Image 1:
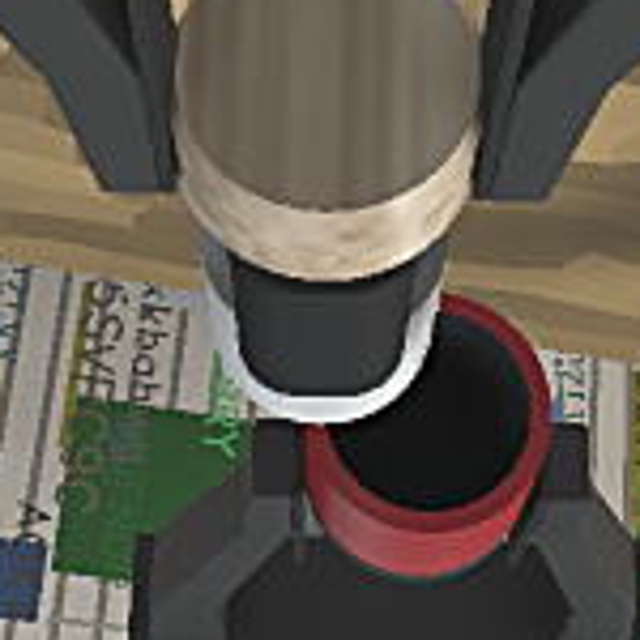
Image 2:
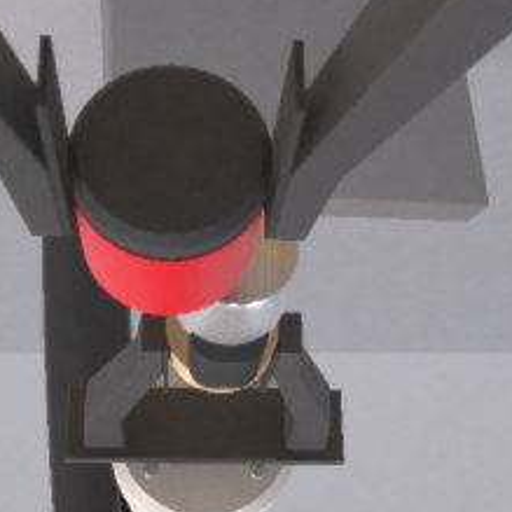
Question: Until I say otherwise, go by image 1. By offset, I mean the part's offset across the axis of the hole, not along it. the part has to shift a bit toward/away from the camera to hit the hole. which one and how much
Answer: toward, 3.4 mm
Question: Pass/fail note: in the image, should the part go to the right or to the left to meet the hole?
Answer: To the right
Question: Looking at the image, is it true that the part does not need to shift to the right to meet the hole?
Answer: No
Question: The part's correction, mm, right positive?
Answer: 13.0 mm
